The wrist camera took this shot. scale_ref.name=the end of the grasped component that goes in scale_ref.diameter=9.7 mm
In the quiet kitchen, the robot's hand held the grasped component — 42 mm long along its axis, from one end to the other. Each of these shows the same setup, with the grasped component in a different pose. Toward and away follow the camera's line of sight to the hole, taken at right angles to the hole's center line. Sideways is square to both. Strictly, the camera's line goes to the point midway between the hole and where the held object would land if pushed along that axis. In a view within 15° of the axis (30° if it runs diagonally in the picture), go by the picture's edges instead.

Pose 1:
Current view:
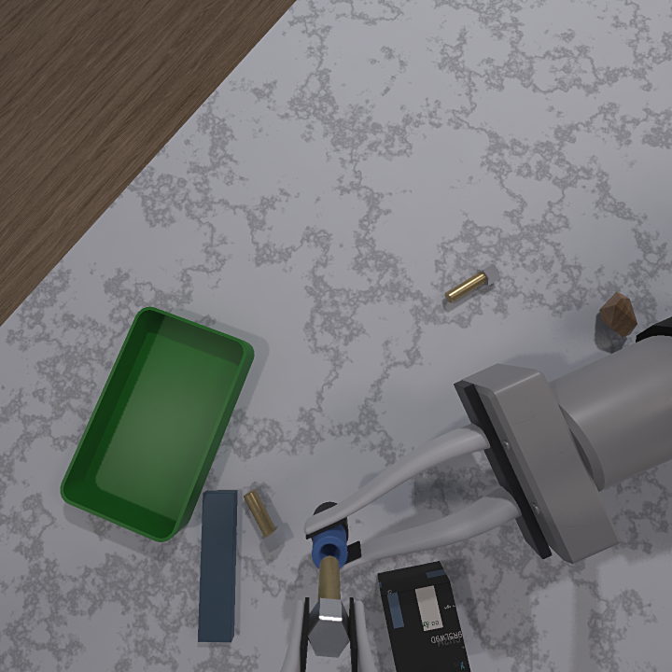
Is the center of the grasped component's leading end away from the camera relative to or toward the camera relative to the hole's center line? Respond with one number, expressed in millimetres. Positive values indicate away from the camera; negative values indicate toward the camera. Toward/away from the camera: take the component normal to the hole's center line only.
0

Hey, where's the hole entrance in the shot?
[329, 554]

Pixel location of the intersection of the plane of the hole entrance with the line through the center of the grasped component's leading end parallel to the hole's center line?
[329, 554]

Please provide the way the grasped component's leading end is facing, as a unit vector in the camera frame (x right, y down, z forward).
[-0.01, 0.02, 1.00]

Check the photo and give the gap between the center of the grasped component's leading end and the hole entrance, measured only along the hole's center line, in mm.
9

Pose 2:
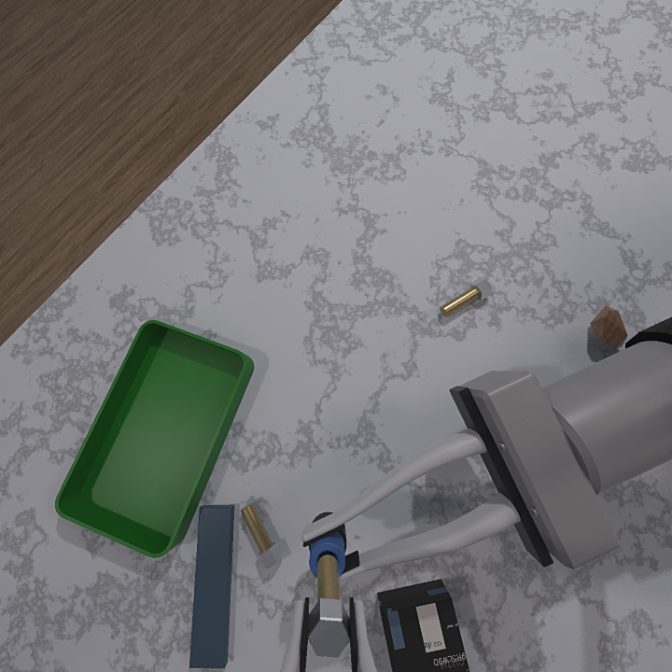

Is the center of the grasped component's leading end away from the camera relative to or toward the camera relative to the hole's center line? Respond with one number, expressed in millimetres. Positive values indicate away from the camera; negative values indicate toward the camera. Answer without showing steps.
-2

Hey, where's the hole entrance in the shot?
[327, 562]

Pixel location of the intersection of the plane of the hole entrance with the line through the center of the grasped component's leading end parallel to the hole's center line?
[327, 557]

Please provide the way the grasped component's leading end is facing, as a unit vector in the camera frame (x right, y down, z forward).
[-0.03, 0.01, 1.00]

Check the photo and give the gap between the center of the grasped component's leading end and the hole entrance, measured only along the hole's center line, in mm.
6

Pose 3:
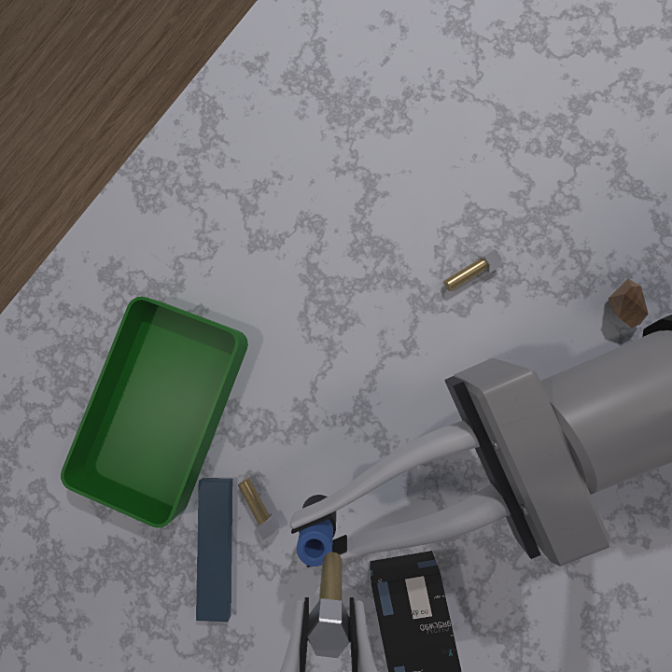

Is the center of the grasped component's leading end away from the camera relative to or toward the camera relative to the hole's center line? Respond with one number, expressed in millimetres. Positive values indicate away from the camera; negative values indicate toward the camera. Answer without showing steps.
-1

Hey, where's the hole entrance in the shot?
[314, 549]

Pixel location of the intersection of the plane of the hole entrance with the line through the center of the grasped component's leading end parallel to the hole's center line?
[332, 549]

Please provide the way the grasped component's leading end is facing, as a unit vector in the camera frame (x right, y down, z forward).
[0.03, -0.04, 1.00]

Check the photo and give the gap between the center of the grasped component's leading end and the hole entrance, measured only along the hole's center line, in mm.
9

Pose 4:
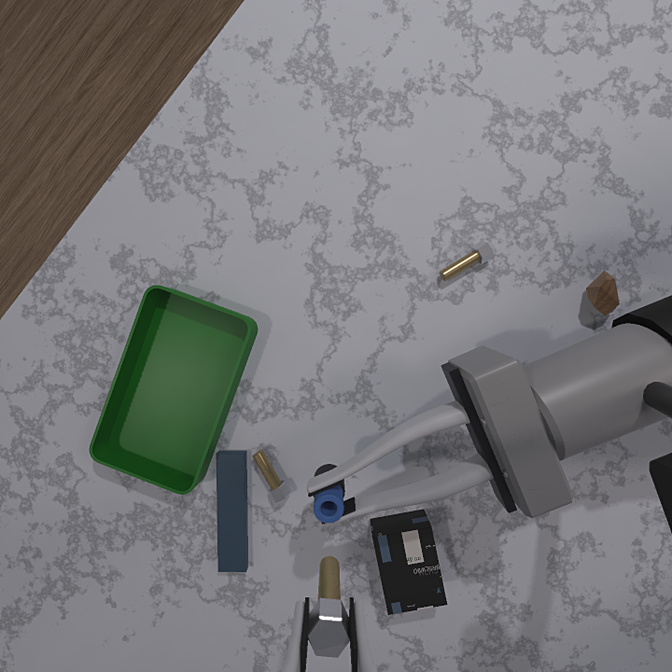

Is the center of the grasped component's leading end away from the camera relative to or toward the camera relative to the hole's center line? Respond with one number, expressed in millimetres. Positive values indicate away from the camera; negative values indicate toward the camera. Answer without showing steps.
2

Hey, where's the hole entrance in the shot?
[328, 509]

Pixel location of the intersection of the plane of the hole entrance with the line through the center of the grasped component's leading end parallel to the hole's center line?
[329, 512]

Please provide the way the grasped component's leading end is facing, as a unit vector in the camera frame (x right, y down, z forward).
[-0.01, 0.02, 1.00]

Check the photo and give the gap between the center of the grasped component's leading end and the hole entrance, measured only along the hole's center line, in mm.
42

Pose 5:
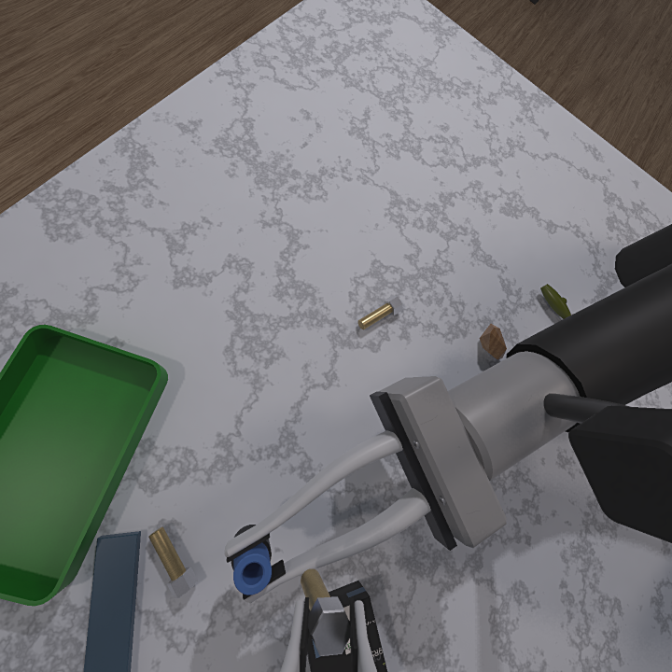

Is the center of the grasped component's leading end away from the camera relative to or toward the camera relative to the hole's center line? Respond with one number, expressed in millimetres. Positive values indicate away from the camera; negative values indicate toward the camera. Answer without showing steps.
7

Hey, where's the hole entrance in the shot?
[252, 574]

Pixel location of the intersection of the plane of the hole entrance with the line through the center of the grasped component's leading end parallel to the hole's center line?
[306, 568]

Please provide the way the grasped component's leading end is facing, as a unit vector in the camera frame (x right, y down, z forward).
[-0.26, 0.19, 0.95]

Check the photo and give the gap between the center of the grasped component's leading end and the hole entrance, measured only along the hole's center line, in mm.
11

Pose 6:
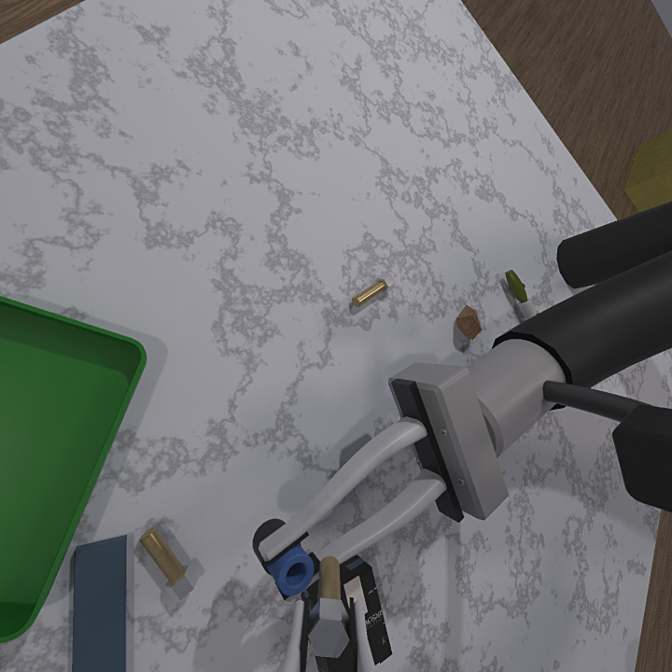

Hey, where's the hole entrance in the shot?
[296, 575]

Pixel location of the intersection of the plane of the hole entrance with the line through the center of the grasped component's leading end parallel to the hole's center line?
[327, 562]

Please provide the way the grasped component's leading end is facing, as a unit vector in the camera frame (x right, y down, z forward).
[-0.01, 0.02, 1.00]

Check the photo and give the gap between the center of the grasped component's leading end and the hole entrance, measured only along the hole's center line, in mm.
2
